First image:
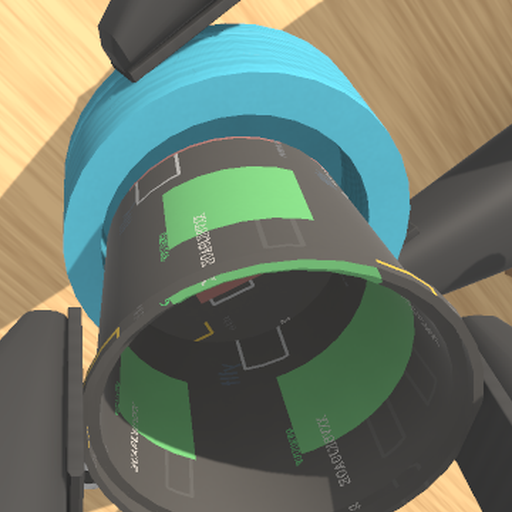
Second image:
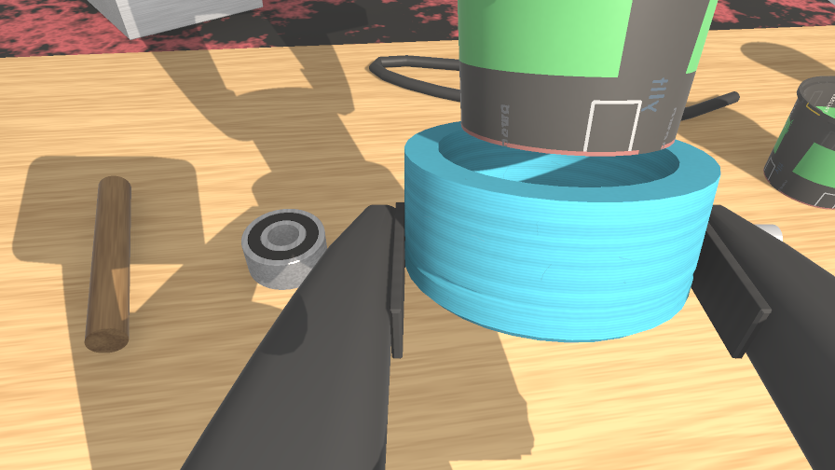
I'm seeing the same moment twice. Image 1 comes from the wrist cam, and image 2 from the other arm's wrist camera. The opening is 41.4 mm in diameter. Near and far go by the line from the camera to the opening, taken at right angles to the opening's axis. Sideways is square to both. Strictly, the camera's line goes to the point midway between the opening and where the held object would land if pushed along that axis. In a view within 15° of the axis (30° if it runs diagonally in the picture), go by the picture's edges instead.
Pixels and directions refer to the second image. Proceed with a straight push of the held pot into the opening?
Yes. It's lined up and straight, so push it straight in.
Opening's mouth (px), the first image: [232, 242]
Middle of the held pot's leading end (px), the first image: [225, 249]
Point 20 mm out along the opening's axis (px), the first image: [255, 317]
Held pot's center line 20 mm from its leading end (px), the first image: [247, 328]
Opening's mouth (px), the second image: [552, 148]
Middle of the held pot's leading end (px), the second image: [563, 128]
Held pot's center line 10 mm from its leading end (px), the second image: [570, 69]
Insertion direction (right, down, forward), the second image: [-0.01, 0.91, 0.42]
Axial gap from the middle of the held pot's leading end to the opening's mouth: 3.5 mm
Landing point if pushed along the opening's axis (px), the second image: [560, 147]
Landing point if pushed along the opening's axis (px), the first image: [221, 238]
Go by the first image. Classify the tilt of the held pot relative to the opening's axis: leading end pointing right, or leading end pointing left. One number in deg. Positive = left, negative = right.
-0.3
